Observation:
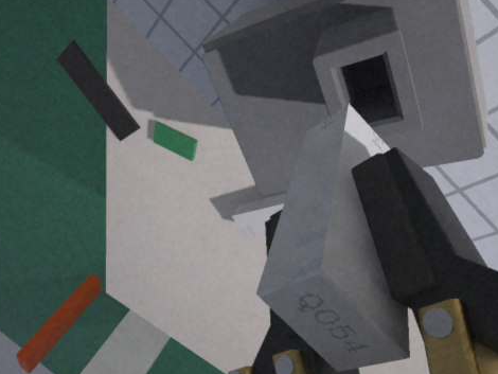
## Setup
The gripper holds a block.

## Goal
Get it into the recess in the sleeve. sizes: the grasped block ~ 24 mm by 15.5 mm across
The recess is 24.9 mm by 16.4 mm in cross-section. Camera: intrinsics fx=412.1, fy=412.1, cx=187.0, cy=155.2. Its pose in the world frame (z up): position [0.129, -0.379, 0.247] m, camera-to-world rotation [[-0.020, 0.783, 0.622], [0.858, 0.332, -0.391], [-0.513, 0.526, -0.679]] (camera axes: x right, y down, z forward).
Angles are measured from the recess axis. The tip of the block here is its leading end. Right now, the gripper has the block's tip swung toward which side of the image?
Right

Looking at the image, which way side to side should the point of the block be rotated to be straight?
Left

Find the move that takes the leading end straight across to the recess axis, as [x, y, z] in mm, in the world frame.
[-2.9, 3.4, -0.9]

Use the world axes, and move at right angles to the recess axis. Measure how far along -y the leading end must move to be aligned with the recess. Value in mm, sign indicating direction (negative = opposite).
-3.4

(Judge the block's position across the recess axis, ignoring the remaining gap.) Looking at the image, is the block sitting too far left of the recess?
Yes

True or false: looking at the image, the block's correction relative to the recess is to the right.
True

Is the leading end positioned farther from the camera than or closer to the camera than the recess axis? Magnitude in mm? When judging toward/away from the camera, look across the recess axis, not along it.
Farther, 2.0 mm

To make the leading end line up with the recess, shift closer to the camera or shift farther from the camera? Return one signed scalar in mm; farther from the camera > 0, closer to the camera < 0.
-2.0

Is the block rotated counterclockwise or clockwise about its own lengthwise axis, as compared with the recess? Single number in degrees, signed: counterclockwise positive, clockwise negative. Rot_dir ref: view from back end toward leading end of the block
23

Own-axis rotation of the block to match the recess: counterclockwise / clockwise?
Clockwise

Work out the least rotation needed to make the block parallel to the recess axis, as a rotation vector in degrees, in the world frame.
[-1, -3, 0]

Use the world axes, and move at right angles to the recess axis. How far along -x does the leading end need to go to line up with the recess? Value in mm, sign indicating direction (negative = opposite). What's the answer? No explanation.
2.9

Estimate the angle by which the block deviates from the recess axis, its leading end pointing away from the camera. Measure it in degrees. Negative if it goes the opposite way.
-2

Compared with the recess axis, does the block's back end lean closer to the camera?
No

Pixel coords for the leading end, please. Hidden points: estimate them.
(352, 144)

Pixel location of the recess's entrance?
(367, 93)

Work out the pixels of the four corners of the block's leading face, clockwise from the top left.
(309, 130), (348, 105), (398, 159), (356, 180)

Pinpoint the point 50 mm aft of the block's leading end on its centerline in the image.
(337, 263)

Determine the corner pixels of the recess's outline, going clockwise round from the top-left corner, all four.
(335, 69), (382, 55), (399, 117), (353, 128)

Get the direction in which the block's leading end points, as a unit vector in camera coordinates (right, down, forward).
[0.37, -0.53, 0.76]

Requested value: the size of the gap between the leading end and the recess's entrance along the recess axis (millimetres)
36.3 mm

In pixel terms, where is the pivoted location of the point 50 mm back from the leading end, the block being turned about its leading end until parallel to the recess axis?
(346, 257)

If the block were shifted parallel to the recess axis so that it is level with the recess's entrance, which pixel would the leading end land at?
(355, 99)

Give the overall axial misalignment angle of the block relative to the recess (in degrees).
3°
